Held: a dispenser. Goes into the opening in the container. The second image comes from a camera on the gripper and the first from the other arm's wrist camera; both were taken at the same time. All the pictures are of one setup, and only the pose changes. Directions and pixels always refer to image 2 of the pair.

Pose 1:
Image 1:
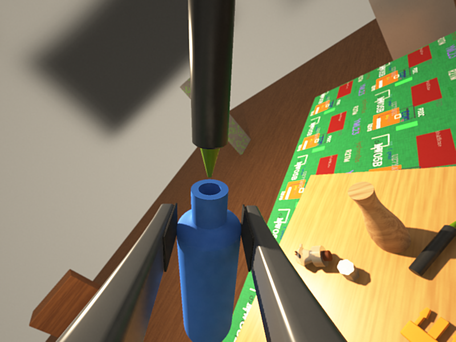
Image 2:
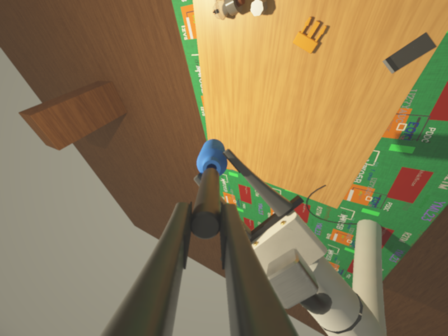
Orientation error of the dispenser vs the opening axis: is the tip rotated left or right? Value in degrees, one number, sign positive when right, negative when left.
0
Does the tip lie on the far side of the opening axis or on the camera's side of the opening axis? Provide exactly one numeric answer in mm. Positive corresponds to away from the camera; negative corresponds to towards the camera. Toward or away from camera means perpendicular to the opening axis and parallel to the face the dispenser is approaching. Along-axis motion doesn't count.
0
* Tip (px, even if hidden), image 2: [211, 170]
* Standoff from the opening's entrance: 6 mm

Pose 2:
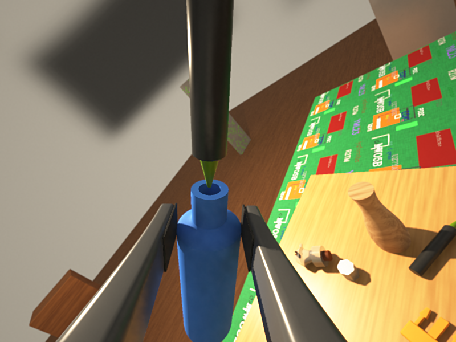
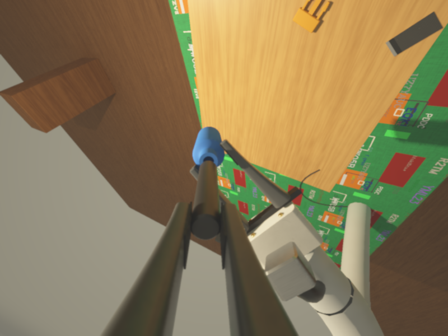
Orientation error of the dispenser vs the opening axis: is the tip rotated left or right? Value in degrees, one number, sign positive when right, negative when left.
0
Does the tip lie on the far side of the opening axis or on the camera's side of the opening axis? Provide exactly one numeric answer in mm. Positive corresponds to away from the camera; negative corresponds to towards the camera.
0
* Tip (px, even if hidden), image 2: [208, 162]
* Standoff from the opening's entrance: 1 mm
